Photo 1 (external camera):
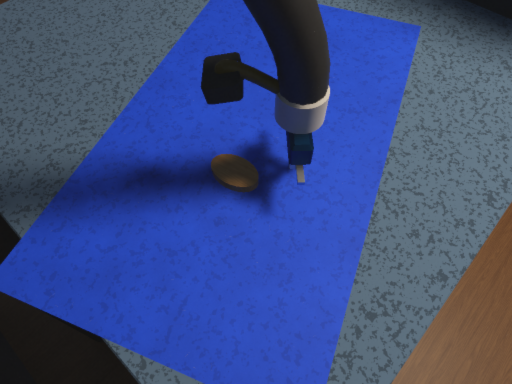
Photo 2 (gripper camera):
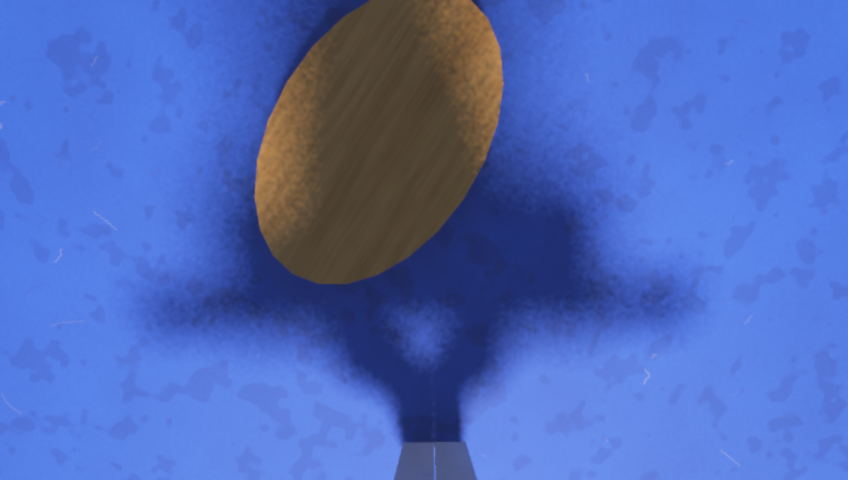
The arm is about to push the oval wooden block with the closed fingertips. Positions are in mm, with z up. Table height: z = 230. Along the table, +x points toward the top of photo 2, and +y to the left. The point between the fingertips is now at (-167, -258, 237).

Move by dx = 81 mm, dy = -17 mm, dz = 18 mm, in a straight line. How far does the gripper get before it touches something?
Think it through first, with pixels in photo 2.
Path of the gripper's tip: (434, 461) to (523, 128)
Height above the table: 7 mm to 26 mm
Nothing is in the way.
Answer: All the way

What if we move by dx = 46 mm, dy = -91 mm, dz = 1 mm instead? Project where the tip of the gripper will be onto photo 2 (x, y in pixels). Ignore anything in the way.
(831, 282)
